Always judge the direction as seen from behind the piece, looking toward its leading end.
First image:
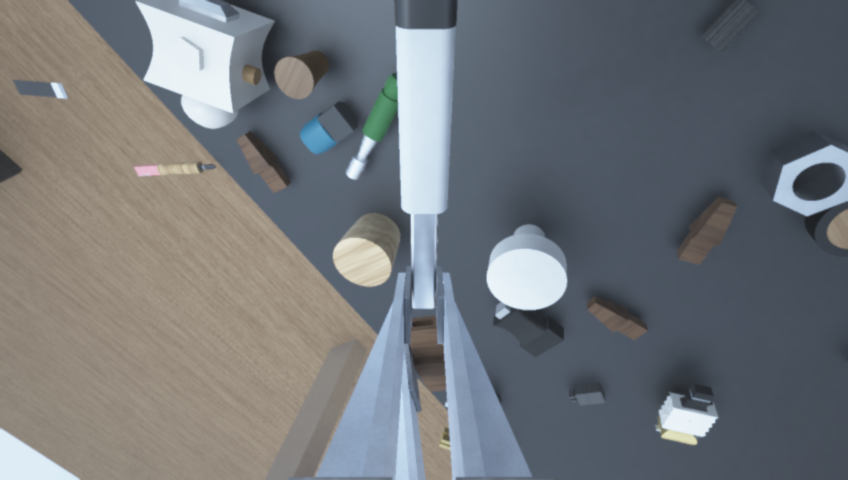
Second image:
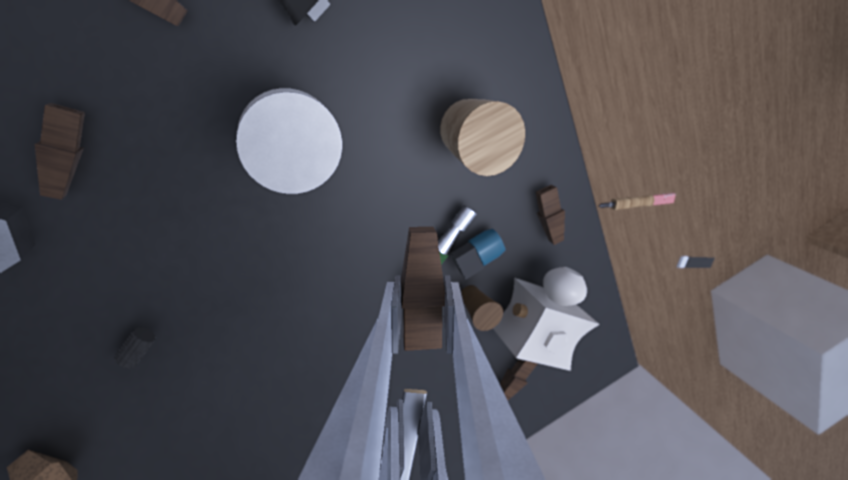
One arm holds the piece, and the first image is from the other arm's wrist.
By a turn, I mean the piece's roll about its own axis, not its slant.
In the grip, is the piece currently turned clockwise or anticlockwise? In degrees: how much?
7° anticlockwise

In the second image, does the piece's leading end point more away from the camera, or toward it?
Away
